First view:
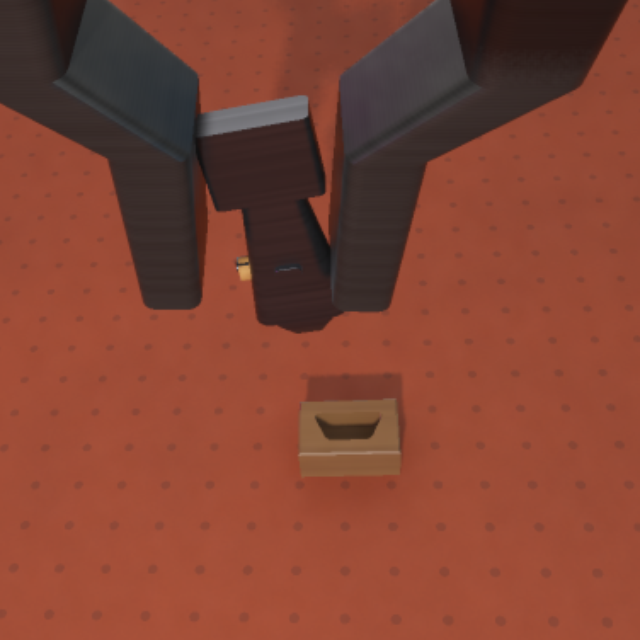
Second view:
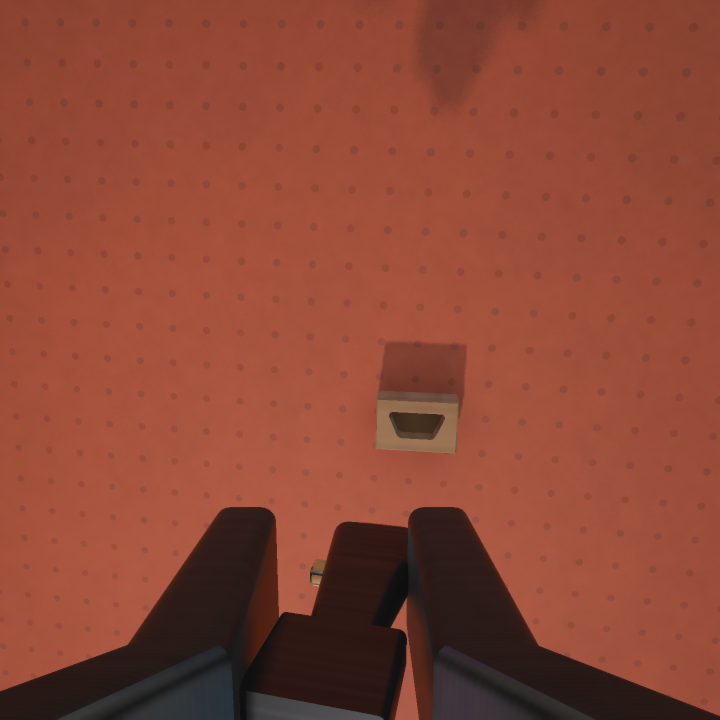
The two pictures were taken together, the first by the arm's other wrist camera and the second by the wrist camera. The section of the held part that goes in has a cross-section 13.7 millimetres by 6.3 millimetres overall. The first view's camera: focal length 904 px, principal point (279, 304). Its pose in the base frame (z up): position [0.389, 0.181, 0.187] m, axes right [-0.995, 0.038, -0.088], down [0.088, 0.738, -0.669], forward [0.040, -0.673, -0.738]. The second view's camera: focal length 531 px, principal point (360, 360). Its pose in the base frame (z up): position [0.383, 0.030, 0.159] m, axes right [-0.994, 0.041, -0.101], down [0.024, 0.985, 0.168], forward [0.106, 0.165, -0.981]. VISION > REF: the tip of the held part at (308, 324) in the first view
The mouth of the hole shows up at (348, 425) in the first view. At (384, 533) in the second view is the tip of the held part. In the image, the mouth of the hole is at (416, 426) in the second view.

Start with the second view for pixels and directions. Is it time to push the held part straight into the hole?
No. Tilt the held part's tail end 7° right, pivoting on its leading end. Move the held part 5.6 mm right and 8.0 mm closer to the camera. Then guide it straight in.
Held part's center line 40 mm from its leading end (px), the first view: (255, 141)
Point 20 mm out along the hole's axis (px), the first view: (345, 368)
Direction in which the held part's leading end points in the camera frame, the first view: [0.21, 0.67, 0.71]
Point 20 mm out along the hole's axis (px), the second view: (416, 452)
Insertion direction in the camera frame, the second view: [0.10, -0.17, 0.98]
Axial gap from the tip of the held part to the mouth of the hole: 42.8 mm
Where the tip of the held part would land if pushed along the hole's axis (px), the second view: (393, 454)
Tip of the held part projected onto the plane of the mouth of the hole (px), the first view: (322, 458)
